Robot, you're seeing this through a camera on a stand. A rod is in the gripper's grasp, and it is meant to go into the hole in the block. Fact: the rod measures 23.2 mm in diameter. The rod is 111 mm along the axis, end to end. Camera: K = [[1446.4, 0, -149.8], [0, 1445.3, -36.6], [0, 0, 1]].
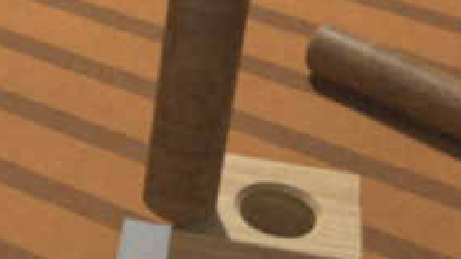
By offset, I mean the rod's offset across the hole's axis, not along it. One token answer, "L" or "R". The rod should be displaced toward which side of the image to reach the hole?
R
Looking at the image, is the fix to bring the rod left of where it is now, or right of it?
The fix is to bring it right.
